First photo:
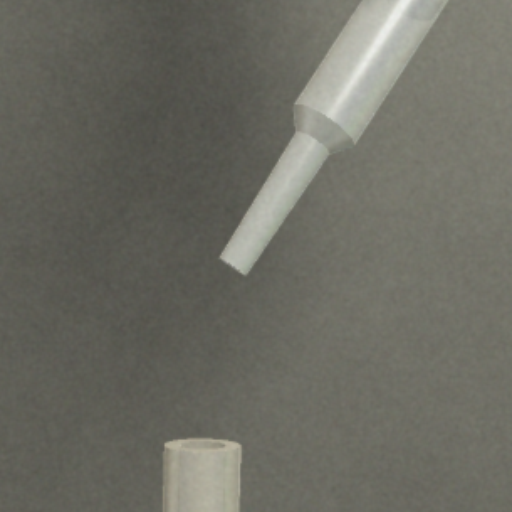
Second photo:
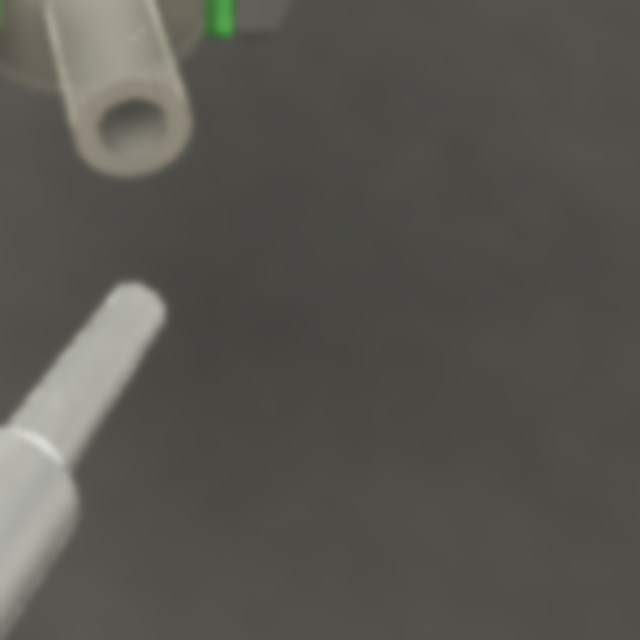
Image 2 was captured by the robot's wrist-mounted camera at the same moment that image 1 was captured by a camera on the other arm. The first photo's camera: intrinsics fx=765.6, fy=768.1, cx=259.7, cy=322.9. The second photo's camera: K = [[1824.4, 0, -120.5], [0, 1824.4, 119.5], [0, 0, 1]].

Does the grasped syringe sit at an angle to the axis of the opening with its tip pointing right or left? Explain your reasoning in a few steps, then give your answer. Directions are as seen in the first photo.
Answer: Tip at [232, 266]
30 mm back along its center line: [341, 98]
If it were straight, that would be at [237, 64]
The difference has a component of 104.8 px right
At about 6.68 px/mm, that's 104.8 / 6.68 = 15.7 mm
Its rear end leans asin(15.7 / 30) = 32° that way, so its tip points left
Answer: left
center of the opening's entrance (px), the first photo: [202, 445]
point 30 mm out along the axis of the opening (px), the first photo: [207, 242]
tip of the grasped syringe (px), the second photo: [138, 308]
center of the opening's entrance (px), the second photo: [132, 128]
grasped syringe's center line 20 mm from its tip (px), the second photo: [39, 448]
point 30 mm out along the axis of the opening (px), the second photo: [190, 332]
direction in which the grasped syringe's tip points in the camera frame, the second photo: [0.48, -0.45, 0.75]
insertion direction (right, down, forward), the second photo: [-0.04, -0.56, 0.83]
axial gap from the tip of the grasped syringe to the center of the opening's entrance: 26.6 mm
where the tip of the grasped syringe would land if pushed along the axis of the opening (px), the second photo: [93, 130]
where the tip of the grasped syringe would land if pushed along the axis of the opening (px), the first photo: [228, 445]
